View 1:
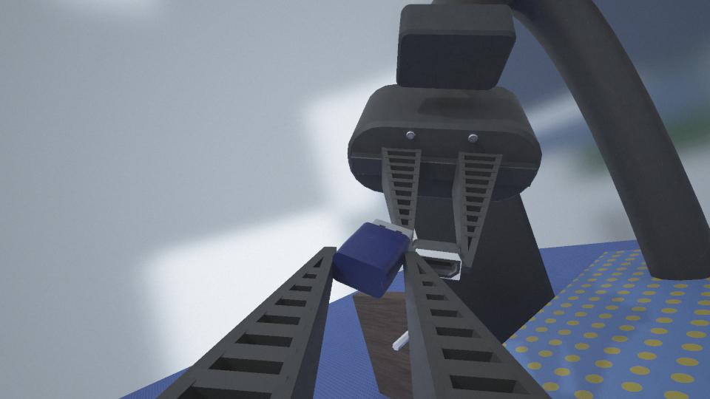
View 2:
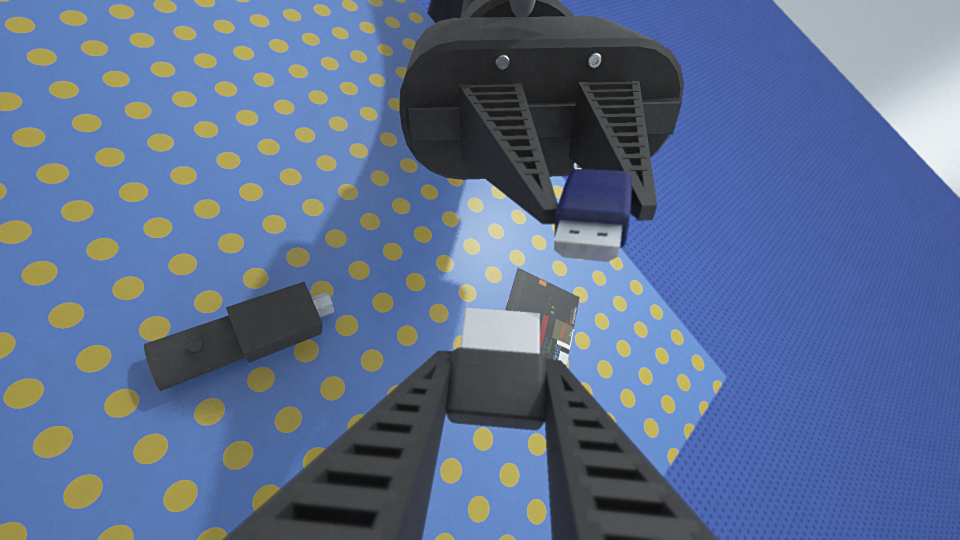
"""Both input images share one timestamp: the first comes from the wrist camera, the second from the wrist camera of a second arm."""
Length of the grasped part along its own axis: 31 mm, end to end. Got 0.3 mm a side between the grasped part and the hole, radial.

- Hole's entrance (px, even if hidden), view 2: [501, 317]
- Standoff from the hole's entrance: 10.3 mm
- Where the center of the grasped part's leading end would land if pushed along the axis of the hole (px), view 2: [587, 293]

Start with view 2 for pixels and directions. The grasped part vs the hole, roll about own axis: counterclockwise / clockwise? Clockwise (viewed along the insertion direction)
Clockwise
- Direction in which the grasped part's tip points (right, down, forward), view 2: [-0.30, 0.62, -0.73]
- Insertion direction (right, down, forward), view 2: [-0.08, 0.84, -0.53]
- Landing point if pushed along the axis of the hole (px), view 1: [395, 225]
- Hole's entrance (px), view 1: [437, 267]
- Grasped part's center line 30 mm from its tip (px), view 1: [358, 274]
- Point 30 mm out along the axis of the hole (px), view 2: [508, 220]
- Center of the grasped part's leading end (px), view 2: [585, 252]
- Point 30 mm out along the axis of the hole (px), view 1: [442, 297]

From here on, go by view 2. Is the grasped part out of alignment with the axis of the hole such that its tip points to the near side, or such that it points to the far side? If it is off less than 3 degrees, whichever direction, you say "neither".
Near side

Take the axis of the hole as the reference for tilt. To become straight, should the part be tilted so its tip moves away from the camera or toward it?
It should be tilted so its tip moves away from the camera.
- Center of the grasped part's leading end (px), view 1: [393, 229]

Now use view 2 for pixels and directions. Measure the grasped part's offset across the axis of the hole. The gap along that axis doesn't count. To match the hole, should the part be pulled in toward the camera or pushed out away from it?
Pushed out
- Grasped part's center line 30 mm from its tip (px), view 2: [598, 187]

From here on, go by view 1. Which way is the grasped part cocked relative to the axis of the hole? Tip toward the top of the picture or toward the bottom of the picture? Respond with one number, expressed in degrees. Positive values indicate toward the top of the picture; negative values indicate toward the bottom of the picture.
16
